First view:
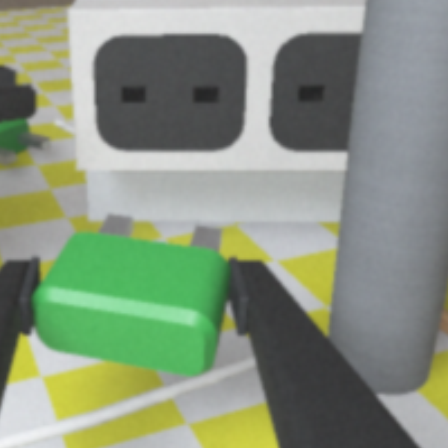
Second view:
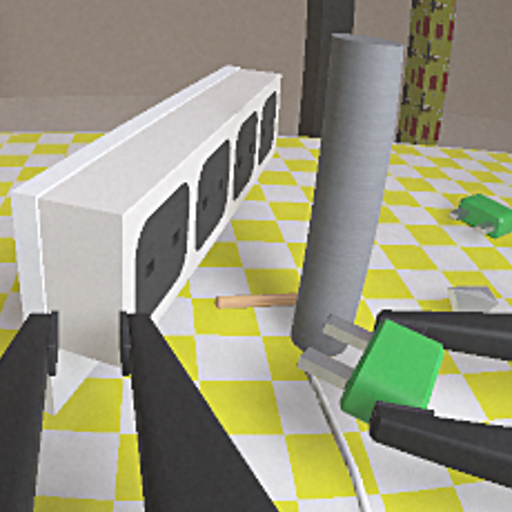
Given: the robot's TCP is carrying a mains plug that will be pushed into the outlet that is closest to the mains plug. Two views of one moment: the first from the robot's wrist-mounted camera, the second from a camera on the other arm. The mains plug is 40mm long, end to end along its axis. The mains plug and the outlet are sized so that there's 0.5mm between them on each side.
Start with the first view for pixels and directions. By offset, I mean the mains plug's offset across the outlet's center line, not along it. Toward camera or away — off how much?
17.9 mm away from the camera.
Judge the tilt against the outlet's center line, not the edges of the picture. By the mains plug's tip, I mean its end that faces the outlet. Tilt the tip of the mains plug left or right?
Left
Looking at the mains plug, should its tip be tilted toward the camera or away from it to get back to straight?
away
